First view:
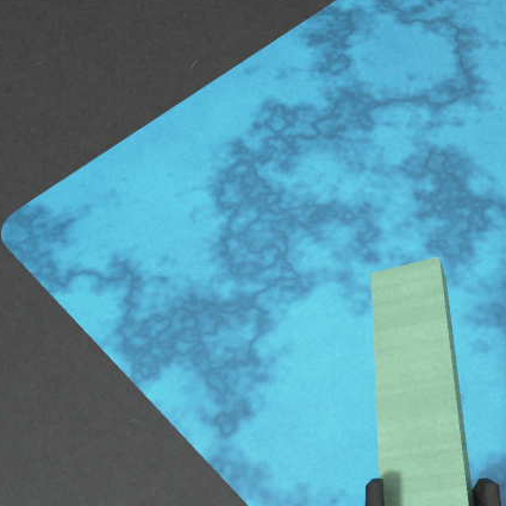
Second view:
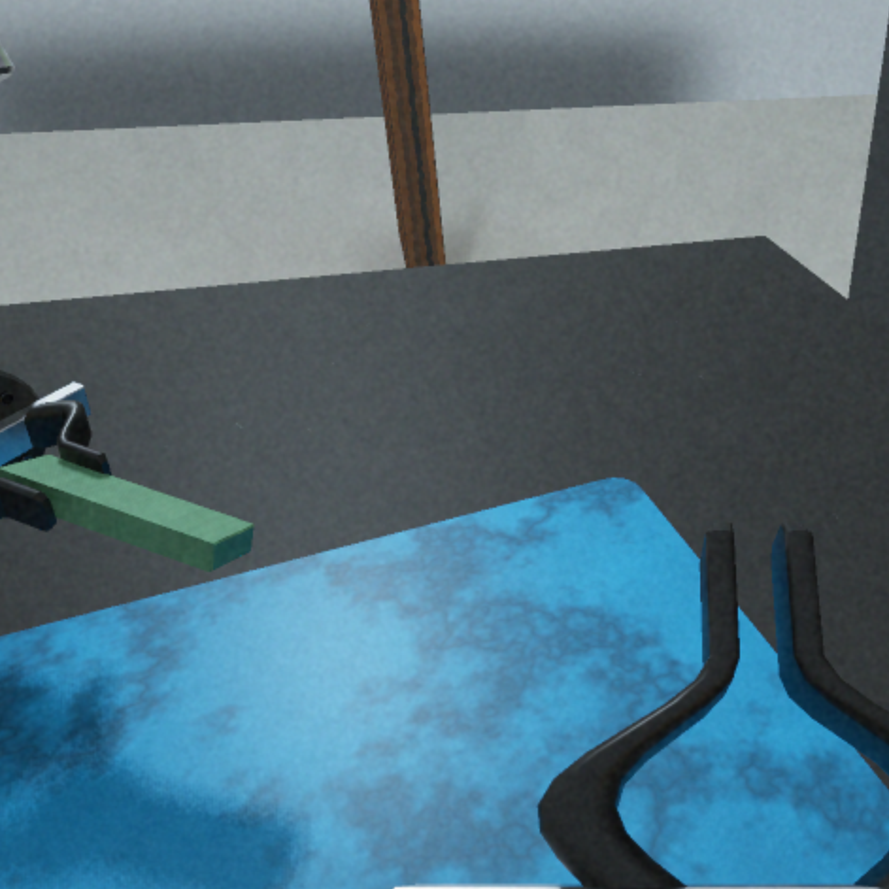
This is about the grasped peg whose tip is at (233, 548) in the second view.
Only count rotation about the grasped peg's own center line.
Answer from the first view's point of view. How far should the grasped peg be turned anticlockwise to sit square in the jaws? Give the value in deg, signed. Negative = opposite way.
-19

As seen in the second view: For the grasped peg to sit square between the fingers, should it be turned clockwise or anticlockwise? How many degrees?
19° anticlockwise

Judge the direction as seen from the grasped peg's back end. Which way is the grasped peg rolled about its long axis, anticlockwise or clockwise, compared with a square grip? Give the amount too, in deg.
19° anticlockwise
